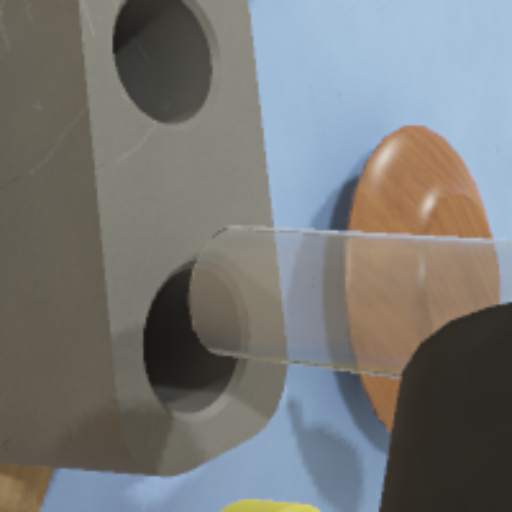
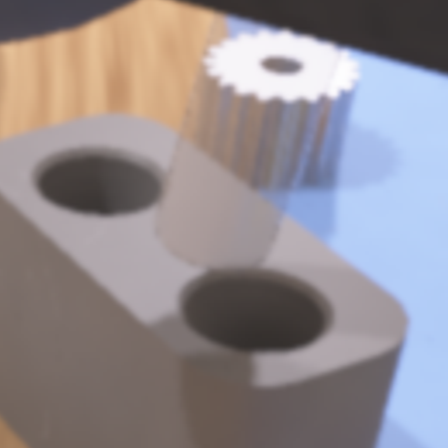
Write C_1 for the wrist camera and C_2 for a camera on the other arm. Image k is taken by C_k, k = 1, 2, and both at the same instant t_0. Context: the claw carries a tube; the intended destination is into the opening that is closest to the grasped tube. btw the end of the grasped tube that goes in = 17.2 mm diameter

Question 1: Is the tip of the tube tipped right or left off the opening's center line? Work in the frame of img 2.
left

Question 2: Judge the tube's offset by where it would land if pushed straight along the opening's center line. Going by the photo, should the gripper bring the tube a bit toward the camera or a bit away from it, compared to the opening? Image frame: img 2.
A bit toward the camera, 3.2 mm.

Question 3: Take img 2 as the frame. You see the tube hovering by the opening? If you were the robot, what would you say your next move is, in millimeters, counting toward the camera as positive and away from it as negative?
+3.2 mm

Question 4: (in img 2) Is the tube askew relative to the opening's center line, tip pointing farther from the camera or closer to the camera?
farther

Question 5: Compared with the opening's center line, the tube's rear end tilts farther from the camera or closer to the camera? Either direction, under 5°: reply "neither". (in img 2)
neither
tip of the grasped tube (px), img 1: (224, 288)
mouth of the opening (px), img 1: (200, 339)
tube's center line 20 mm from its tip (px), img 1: (354, 300)
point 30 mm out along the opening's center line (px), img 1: (378, 335)
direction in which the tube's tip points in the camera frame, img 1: [-0.91, 0.01, 0.42]
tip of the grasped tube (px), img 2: (211, 238)
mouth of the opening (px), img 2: (255, 308)
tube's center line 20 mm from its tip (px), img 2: (250, 117)
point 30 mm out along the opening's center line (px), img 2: (291, 119)
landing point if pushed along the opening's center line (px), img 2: (202, 289)
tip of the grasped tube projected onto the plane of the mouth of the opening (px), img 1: (176, 291)

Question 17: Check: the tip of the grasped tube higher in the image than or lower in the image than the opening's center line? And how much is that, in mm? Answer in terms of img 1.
6.8 mm higher

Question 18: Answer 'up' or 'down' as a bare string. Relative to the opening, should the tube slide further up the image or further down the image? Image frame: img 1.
down
